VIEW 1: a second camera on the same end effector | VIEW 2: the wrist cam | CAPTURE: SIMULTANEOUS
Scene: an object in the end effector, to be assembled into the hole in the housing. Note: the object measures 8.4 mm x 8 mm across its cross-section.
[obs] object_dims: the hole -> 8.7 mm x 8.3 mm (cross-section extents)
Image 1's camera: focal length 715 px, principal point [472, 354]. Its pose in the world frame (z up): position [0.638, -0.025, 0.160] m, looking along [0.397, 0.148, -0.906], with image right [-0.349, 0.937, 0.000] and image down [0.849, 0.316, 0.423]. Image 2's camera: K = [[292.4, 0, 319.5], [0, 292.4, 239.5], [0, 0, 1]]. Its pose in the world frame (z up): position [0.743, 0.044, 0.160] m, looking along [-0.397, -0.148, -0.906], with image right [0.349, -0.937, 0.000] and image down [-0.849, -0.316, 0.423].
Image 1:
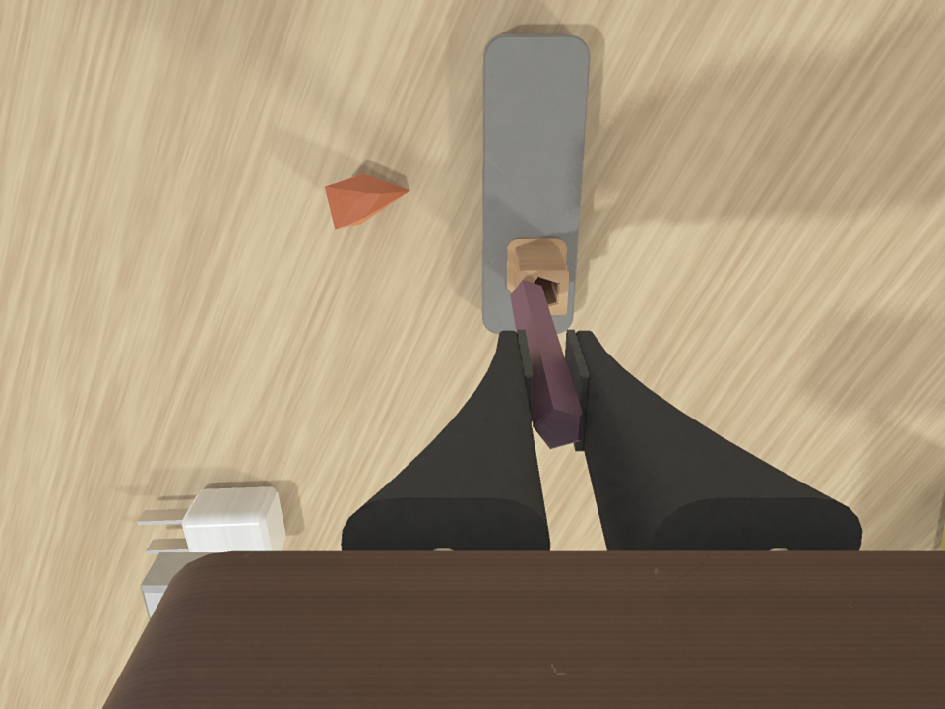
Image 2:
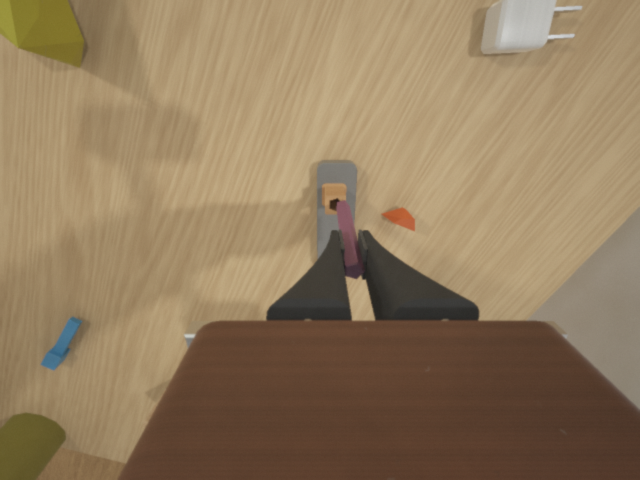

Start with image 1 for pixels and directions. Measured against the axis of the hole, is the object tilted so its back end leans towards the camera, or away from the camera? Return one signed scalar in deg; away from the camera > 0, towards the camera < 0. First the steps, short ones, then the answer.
If it were straight, the object would be seen about 21° from end-on
It's seen about 18° from end-on
Its back end leans 21 - 18 = 3° towards the camera, so its tip points away from the camera
Final answer: -3

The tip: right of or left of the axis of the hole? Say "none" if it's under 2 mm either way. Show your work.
Tip at [527, 294], hole at [543, 293]
Gap along the axis ≈ 1.5 mm
Pushed straight in, it lands at [526, 292]
Its miss has a component of 16.0 px left
Scale that way ≈ 3.87 px/mm
Offset = 16.0 / 3.87 = 4.1 mm
Final answer: left

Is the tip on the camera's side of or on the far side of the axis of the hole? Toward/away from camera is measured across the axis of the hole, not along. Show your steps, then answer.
Image 1: tip at [527, 294], hole at [543, 293]
Image 2: tip at [342, 206], hole at [335, 205]
Let g be the gap along the axis, d the offset away from image 1's camera, and s the offset to the right in image 1
s ≈ -4.1 mm
In image 1 it looks -0.7 mm out along the axis: 0.36 g + 0.93 d + 0.03 s = -0.7
In image 2 it looks 1.3 mm out along the axis: 0.32 g - 0.95 d + 0.08 s = 1.3
Solving: g = 1.5 mm, d = -1.2 mm
Final answer: camera's side

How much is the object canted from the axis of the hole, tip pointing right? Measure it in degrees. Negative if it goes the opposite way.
-1
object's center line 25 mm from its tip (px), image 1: [535, 328]
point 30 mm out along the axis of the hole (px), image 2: [338, 222]
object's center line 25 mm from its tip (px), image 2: [345, 222]
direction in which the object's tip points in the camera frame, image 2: [0.00, -0.47, 0.88]
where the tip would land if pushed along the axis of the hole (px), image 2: [342, 205]
